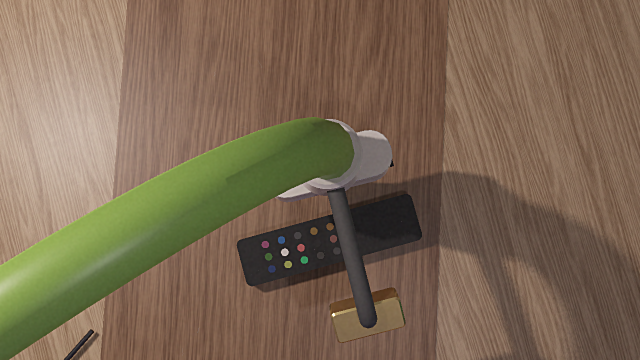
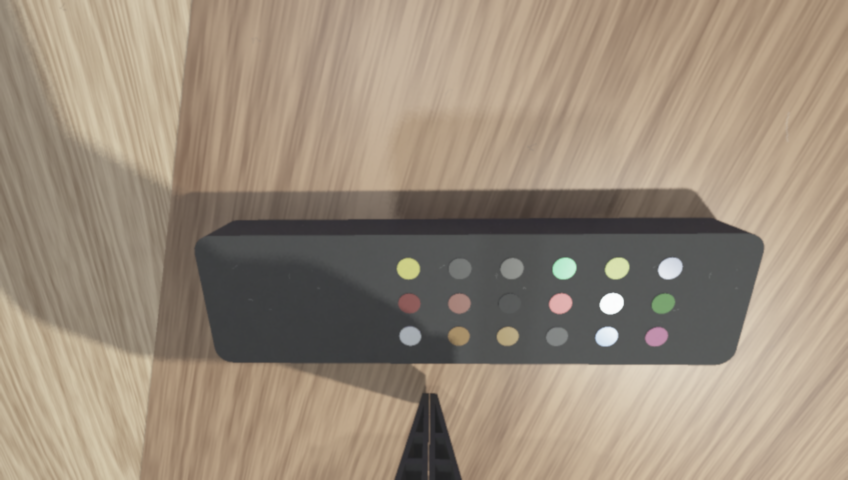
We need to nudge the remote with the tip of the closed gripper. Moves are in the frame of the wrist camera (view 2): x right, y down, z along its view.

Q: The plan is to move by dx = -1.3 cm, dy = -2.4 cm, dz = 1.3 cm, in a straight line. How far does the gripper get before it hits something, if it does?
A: About 1.0 cm

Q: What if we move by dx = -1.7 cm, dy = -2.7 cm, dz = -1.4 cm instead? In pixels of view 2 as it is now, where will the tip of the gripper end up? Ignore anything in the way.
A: (382, 346)

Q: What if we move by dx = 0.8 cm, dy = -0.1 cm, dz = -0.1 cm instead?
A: (450, 404)
